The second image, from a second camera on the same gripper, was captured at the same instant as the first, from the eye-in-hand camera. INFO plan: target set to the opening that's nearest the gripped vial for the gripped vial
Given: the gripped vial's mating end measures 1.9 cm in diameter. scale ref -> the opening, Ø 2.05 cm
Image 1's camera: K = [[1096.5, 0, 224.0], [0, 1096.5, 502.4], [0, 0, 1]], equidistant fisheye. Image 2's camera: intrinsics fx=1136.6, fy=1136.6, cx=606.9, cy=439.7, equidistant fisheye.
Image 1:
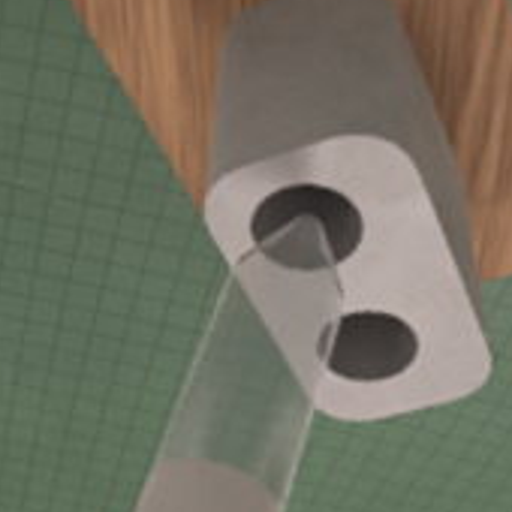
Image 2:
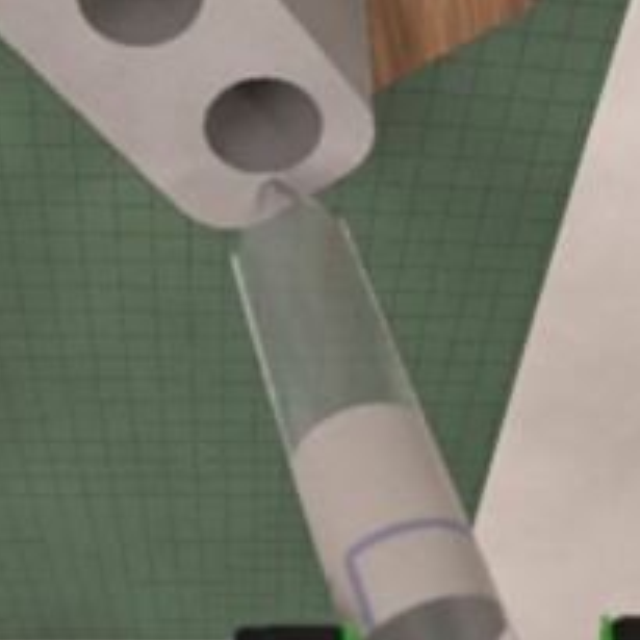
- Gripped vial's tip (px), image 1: (308, 225)
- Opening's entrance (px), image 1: (307, 228)
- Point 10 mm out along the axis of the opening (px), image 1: (306, 265)
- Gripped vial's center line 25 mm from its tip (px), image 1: (274, 325)
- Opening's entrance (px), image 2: (263, 127)
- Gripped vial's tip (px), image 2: (271, 189)
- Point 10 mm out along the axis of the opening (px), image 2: (261, 163)
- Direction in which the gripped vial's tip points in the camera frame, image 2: [-0.40, -0.73, 0.56]
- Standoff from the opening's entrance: 8 mm
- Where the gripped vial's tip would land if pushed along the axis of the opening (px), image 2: (272, 160)
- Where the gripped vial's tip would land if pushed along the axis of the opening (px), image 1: (308, 197)
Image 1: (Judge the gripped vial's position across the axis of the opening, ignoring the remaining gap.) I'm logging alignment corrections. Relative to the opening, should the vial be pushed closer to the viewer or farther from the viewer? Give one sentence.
It should be pushed farther from the viewer.
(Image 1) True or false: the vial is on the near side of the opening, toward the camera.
True
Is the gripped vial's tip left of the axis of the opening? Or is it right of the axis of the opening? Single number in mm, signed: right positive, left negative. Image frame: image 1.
0
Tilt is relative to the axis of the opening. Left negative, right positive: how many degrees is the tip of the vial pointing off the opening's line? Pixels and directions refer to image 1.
12°
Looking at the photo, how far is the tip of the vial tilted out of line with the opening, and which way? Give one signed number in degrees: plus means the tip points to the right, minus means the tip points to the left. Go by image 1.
12°
